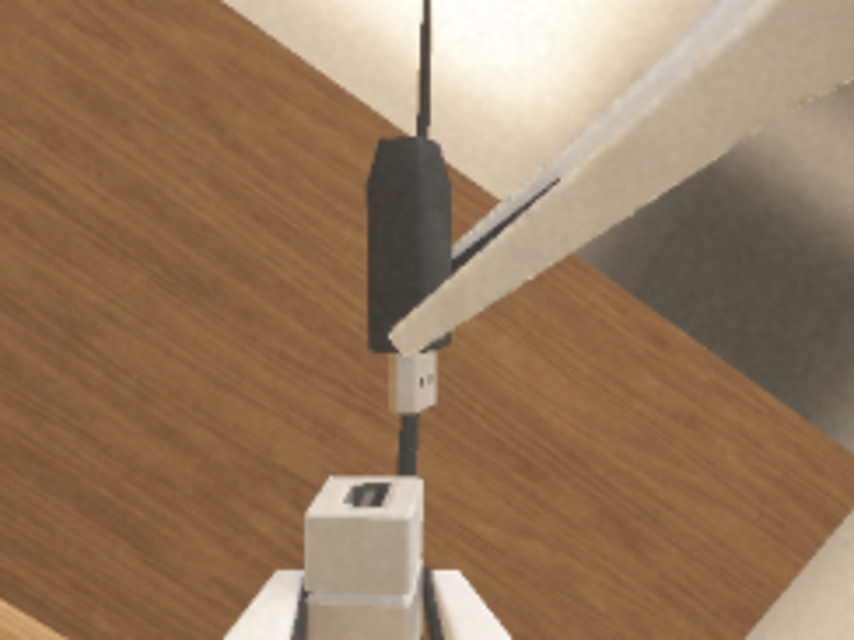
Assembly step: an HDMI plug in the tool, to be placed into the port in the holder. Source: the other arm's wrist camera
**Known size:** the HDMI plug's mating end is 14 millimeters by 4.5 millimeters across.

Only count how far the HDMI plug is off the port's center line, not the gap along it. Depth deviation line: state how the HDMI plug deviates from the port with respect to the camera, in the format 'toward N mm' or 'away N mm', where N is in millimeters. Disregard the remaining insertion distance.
away 26 mm
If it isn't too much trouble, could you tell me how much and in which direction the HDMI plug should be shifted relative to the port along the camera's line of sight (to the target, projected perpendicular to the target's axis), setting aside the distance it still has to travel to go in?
26 mm toward the camera
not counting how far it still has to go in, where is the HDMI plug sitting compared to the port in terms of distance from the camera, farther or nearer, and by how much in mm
farther, 26 mm
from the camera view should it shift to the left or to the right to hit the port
to the left
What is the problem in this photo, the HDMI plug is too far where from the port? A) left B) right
B
